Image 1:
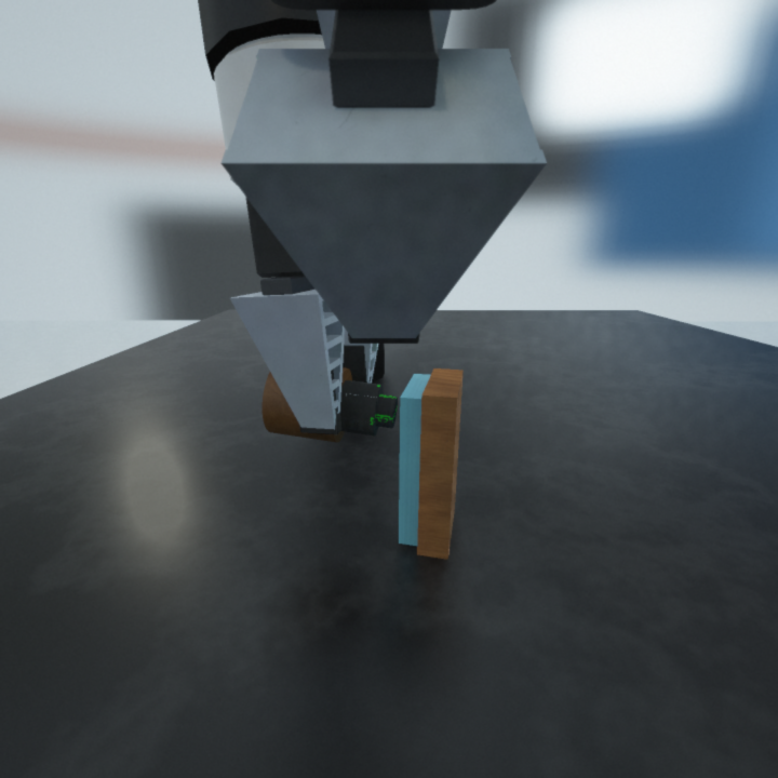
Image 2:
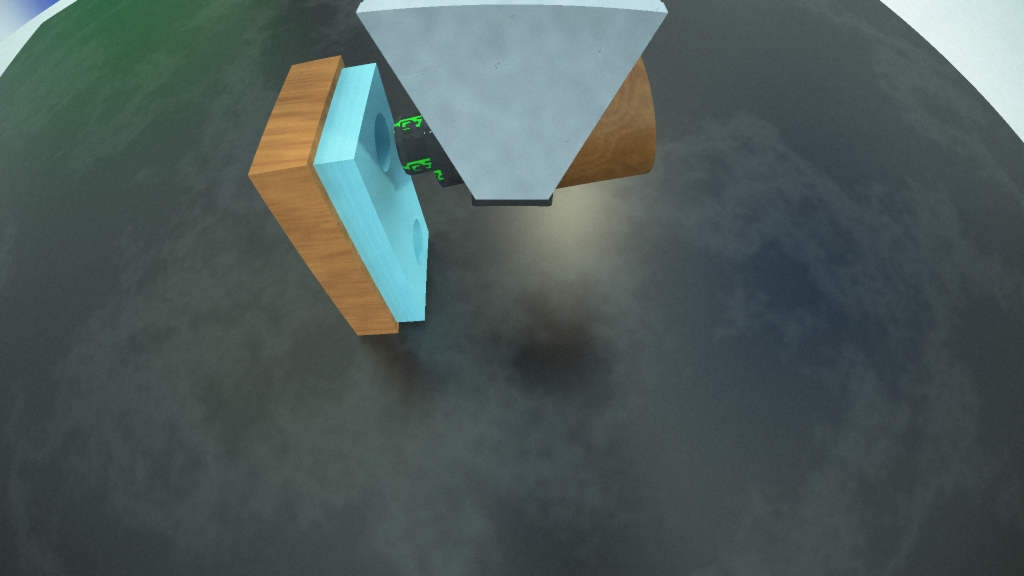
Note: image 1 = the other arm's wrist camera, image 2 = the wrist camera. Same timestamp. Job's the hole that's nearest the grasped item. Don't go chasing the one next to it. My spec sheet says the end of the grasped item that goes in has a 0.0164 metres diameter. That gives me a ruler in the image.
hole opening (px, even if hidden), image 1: [405, 417]
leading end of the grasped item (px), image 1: [395, 412]
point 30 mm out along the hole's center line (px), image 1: [348, 412]
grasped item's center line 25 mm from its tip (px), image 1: [347, 406]
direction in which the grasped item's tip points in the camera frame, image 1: [0.98, 0.13, -0.12]
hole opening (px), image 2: [383, 142]
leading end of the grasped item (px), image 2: [402, 146]
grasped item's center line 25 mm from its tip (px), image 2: [494, 126]
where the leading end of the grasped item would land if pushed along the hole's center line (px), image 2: [380, 149]
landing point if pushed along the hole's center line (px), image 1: [407, 413]
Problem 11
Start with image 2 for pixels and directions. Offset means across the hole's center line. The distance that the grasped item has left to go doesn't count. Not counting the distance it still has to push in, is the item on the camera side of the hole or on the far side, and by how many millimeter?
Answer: On the camera side, 3.4 mm.
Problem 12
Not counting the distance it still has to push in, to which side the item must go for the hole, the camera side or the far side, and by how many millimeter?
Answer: To the far side, 3.4 mm.
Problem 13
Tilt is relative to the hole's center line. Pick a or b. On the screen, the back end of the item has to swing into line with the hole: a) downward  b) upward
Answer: a
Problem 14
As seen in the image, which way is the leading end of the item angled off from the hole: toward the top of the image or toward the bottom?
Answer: bottom
